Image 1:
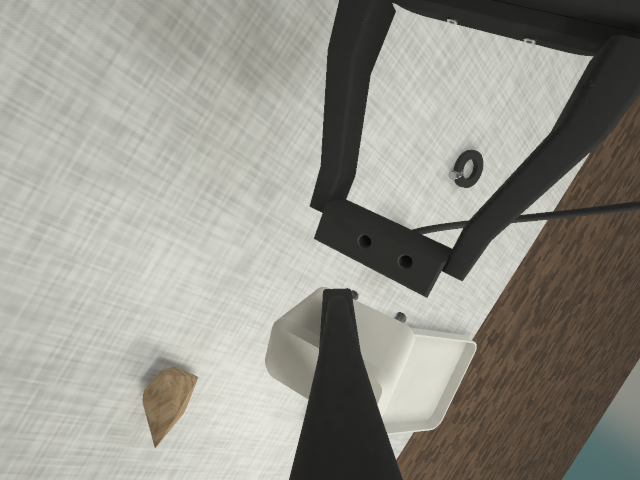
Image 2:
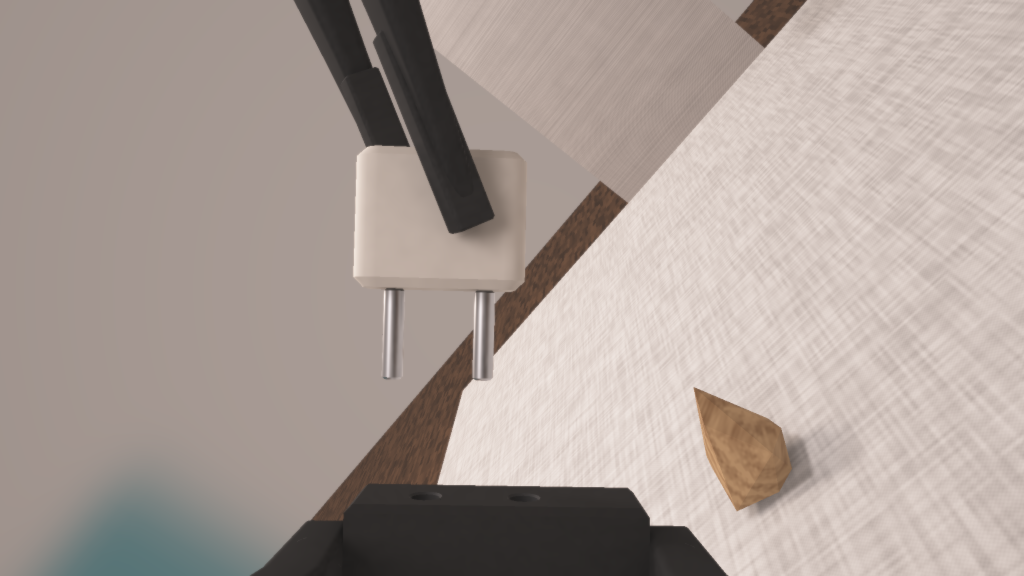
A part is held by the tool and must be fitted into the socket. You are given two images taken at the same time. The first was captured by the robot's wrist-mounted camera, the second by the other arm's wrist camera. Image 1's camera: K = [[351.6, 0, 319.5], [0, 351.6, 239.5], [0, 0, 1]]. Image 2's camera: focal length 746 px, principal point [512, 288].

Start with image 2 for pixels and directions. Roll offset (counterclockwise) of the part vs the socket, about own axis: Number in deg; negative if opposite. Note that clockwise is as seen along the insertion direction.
5
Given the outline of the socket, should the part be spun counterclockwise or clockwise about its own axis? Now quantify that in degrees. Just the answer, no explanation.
Clockwise, 5 degrees
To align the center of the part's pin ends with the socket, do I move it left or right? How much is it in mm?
Right, 7.8 mm
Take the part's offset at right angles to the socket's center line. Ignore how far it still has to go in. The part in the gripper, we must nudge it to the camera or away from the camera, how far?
To the camera, 13.3 mm.
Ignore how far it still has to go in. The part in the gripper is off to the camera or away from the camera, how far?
Away from the camera, 13.3 mm.
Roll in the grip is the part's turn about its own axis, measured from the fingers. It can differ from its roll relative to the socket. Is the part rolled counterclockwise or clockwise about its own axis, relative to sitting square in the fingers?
Clockwise
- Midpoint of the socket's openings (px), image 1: [384, 251]
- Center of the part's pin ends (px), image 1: [376, 305]
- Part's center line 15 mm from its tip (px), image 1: [362, 323]
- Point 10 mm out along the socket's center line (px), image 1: [377, 258]
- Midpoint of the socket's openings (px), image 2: [474, 496]
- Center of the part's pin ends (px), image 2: [437, 379]
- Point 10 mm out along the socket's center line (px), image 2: [475, 444]
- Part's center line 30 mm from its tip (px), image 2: [441, 237]
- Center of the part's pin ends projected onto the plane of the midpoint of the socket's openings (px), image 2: [435, 480]
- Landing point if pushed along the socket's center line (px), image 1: [391, 286]
